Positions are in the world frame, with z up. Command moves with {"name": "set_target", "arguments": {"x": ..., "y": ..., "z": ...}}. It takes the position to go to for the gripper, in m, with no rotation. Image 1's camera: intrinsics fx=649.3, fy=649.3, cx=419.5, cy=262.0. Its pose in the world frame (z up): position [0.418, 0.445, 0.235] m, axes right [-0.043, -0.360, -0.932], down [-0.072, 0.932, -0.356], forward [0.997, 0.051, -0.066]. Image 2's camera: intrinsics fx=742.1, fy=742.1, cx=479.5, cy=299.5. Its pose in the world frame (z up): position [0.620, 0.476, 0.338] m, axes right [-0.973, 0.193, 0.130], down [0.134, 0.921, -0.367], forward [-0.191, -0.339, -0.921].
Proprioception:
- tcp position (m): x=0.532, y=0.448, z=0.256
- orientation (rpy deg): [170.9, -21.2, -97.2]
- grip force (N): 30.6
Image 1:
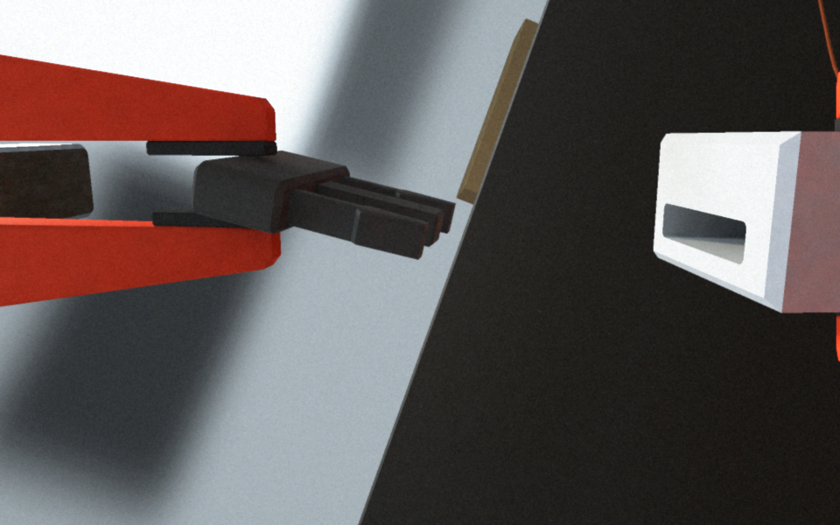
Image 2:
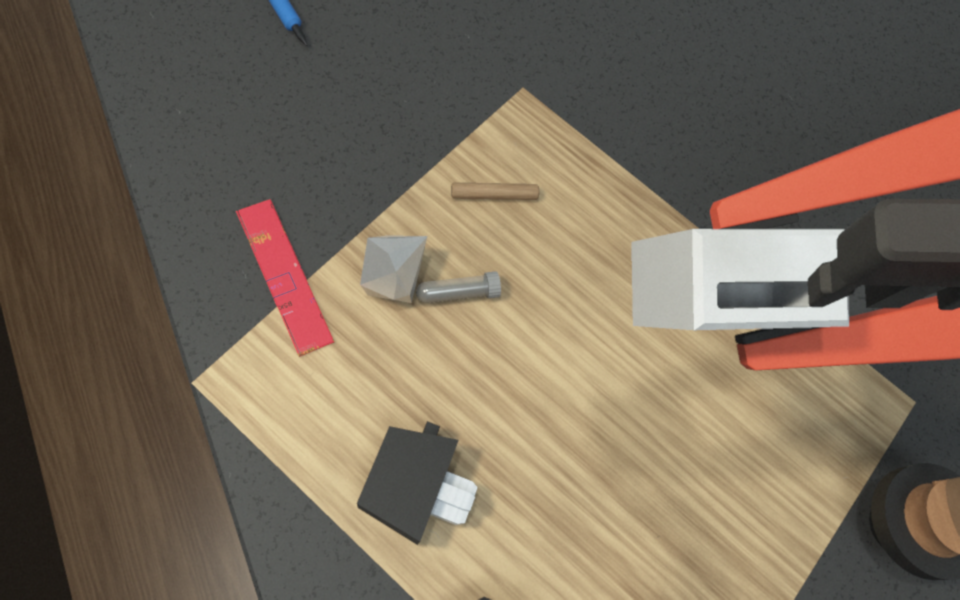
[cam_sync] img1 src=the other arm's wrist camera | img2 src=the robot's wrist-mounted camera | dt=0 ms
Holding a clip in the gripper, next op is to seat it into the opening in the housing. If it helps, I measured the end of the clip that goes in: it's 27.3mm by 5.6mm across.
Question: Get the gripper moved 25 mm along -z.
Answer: {"name": "set_target", "arguments": {"x": 0.532, "y": 0.448, "z": 0.231}}
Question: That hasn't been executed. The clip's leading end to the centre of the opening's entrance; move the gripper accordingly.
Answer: {"name": "set_target", "arguments": {"x": 0.527, "y": 0.433, "z": 0.217}}
